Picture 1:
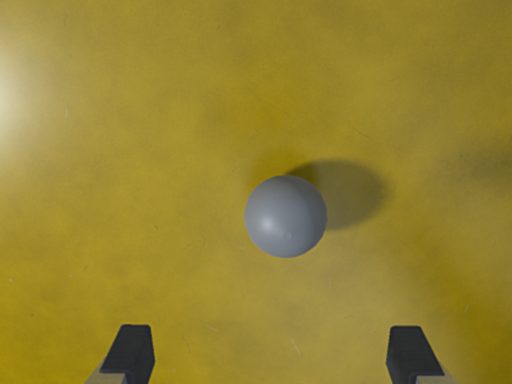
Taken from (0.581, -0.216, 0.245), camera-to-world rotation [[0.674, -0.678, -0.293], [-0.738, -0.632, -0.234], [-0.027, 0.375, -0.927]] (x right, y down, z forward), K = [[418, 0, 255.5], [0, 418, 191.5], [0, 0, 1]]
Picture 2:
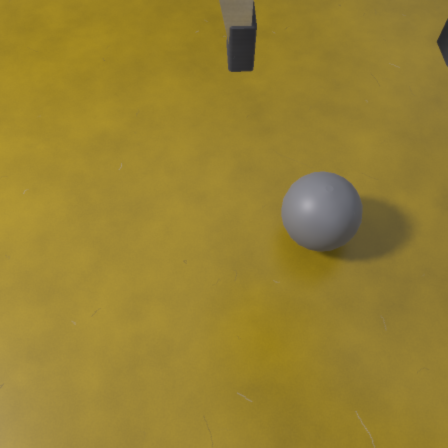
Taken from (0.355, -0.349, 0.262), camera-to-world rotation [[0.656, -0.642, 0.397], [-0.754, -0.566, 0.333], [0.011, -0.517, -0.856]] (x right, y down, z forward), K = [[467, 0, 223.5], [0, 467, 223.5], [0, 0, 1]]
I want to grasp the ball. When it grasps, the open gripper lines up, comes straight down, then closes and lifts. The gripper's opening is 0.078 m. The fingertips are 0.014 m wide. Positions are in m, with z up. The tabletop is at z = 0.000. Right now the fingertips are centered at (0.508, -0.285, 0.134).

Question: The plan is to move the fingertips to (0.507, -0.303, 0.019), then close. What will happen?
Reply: It's held firmly, and lifts cleanly.

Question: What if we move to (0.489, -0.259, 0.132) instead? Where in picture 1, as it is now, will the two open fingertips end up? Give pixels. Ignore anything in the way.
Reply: (60, 330) and (290, 332)

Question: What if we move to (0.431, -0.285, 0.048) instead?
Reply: (111, 314) and (245, 314)
